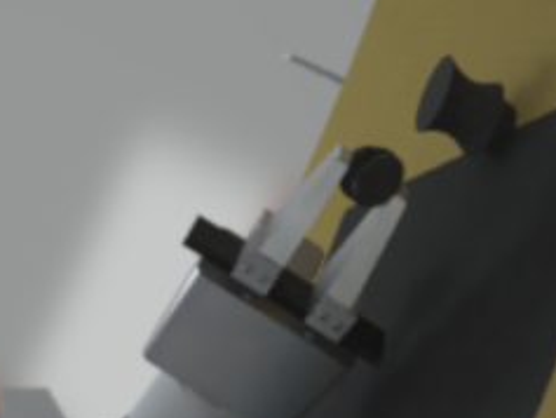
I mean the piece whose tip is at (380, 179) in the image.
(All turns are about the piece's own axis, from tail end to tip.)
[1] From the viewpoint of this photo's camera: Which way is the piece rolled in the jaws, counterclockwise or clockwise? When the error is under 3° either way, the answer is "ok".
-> clockwise

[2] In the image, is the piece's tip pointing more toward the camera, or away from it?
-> toward
